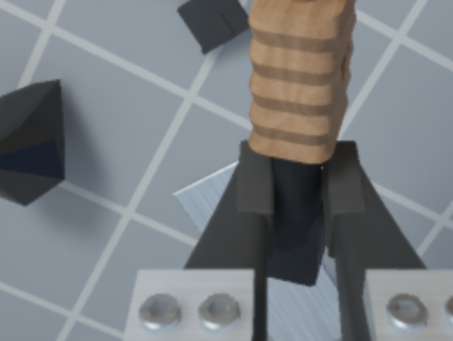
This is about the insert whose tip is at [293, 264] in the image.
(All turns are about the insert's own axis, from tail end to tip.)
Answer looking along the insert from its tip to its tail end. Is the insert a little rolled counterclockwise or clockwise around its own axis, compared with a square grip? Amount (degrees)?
counterclockwise, 15 degrees

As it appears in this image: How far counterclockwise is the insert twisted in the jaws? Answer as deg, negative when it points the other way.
-15

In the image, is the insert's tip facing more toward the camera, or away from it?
away

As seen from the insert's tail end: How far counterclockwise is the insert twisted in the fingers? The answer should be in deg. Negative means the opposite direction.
-15
